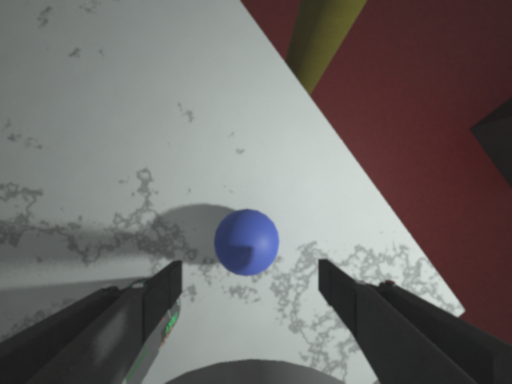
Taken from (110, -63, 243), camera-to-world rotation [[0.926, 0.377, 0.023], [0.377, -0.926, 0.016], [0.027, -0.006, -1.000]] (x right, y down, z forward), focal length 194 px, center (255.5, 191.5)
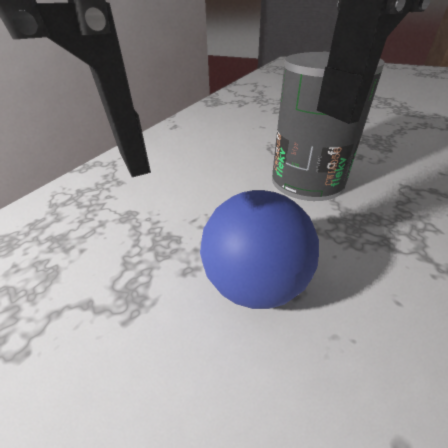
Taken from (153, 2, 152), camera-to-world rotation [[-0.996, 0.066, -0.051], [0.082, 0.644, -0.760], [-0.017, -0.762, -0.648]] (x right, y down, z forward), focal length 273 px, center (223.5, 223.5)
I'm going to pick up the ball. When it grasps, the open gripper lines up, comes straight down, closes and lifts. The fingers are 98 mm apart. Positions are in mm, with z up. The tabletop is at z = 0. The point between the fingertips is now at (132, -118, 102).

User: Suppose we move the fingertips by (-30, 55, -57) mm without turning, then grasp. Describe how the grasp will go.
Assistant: The fingers miss it, and close on air.

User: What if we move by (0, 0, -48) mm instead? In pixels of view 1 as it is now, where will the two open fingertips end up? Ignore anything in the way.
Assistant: (200, 254) and (300, 253)

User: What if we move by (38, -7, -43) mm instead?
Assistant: (233, 278) and (335, 276)

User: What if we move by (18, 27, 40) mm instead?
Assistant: (208, 274) and (393, 271)

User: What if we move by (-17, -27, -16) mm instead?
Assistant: (156, 291) and (278, 289)

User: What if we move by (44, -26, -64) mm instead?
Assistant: (233, 288) and (326, 286)

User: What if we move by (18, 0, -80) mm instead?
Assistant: (222, 251) and (308, 250)

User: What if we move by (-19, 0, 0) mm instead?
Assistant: (157, 266) and (293, 264)
